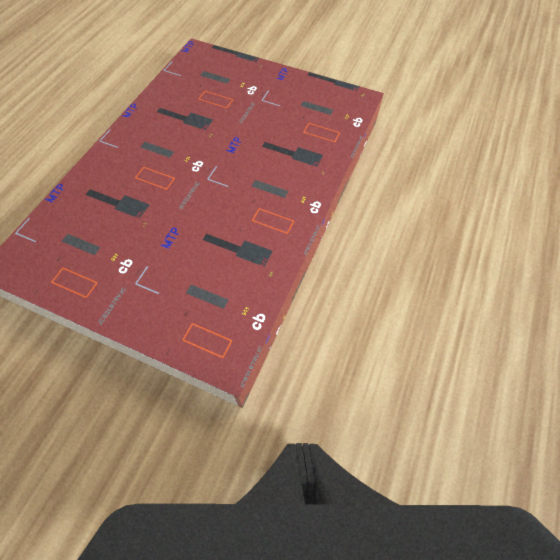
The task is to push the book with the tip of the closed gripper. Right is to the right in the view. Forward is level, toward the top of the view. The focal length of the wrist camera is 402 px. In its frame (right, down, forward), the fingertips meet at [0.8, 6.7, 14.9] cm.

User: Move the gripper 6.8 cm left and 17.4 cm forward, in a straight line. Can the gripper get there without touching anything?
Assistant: No.

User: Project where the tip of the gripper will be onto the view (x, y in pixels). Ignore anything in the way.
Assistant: [176, 130]

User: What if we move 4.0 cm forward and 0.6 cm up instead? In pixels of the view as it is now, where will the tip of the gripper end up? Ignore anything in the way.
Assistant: [300, 352]
